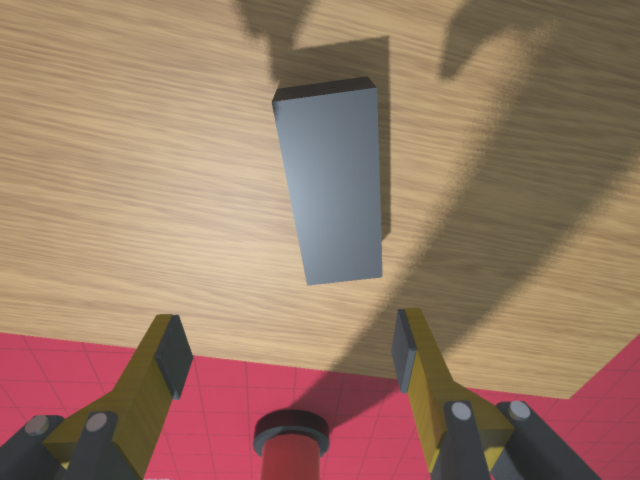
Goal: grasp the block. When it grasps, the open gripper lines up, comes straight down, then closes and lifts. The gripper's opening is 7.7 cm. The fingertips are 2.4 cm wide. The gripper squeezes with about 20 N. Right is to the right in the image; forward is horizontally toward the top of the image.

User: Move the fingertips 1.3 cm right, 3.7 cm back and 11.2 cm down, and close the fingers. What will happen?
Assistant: A finger hits the block on the way in.

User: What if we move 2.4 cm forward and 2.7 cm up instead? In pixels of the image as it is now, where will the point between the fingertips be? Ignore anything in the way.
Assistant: (282, 350)

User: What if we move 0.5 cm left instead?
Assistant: (278, 333)

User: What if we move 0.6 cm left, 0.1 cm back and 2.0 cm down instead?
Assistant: (279, 298)

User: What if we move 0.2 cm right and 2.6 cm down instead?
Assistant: (297, 287)

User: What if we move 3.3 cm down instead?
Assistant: (294, 275)

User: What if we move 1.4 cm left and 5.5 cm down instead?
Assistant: (268, 248)

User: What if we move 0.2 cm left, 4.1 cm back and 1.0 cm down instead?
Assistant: (291, 378)
